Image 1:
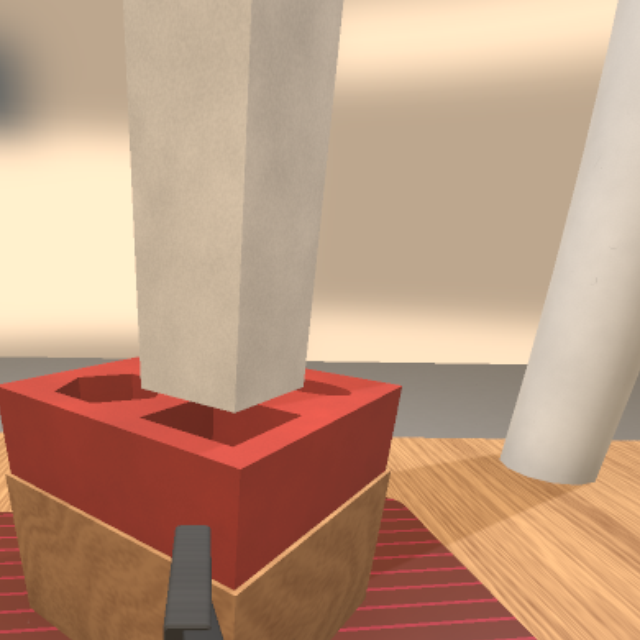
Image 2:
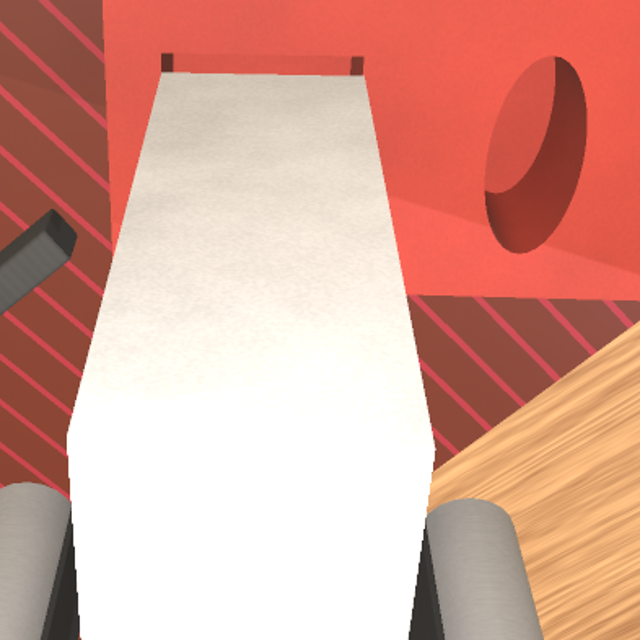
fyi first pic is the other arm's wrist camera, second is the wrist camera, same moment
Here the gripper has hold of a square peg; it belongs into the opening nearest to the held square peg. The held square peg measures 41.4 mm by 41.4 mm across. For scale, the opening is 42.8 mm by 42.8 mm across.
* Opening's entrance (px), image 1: [221, 416]
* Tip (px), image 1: [223, 387]
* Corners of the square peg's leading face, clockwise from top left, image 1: [141, 388], [215, 368], [303, 386], [234, 412]
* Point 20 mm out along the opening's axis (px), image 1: [223, 361]
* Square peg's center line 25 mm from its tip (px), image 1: [225, 314]
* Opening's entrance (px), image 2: [258, 153]
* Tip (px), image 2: [259, 172]
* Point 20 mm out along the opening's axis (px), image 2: [257, 188]
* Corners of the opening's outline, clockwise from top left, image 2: [161, 52], [364, 56], [348, 246], [163, 241]
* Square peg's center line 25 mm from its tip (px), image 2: [257, 219]
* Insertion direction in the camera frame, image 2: [0.06, -0.58, 0.81]
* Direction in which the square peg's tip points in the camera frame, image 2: [0.06, -0.58, 0.81]
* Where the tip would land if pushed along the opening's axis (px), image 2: [259, 154]
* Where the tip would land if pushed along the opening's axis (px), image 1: [222, 416]
